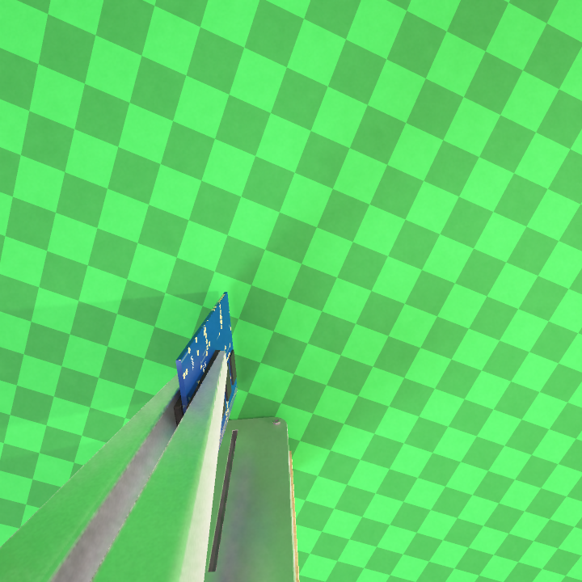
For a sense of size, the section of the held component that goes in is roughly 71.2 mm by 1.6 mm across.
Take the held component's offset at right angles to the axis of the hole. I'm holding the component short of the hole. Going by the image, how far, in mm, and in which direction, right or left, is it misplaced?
1 mm, right

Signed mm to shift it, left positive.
1 mm

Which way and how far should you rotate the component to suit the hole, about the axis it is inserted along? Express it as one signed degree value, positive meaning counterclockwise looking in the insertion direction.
+4°

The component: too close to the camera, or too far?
Too far

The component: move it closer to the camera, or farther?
Closer

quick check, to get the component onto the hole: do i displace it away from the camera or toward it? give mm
toward the camera, 7 mm
